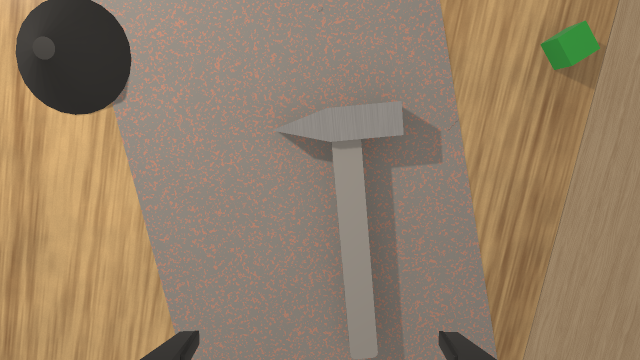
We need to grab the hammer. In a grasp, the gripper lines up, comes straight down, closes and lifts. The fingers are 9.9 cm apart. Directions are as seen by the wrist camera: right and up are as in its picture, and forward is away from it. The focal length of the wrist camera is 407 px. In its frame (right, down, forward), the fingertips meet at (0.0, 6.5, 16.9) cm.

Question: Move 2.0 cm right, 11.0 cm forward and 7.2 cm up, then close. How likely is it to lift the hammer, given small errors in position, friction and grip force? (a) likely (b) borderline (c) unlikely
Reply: a

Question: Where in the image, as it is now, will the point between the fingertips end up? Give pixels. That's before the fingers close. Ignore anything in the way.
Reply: (348, 170)
